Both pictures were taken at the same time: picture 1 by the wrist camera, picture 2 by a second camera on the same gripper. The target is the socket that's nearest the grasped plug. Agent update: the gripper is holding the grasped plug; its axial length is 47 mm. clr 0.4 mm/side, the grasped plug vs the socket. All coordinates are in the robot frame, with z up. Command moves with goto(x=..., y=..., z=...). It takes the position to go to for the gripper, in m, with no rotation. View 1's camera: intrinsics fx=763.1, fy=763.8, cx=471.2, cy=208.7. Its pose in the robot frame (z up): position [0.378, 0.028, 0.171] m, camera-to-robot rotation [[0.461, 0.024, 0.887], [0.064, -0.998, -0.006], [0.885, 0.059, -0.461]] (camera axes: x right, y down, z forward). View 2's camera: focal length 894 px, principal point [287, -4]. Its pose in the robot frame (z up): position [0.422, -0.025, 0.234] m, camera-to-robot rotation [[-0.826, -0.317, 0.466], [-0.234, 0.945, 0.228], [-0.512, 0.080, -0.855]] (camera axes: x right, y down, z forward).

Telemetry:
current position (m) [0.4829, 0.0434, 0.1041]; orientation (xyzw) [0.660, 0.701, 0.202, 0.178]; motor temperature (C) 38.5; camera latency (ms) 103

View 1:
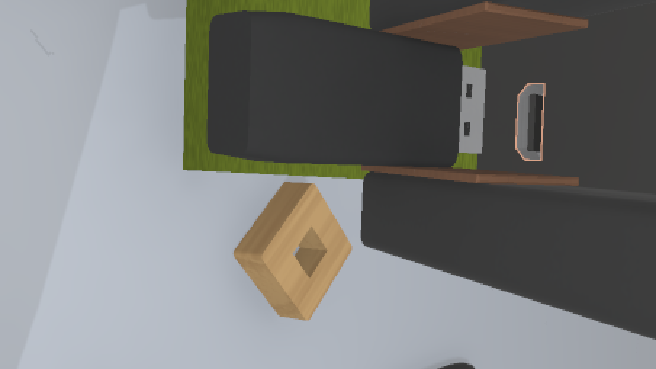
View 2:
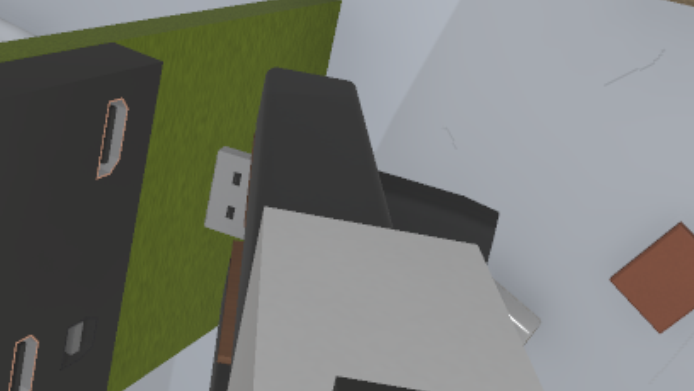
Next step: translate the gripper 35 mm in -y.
goto(x=0.4829, y=0.0084, z=0.1041)
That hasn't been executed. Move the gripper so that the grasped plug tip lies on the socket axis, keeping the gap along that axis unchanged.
goto(x=0.4829, y=0.0434, z=0.1041)
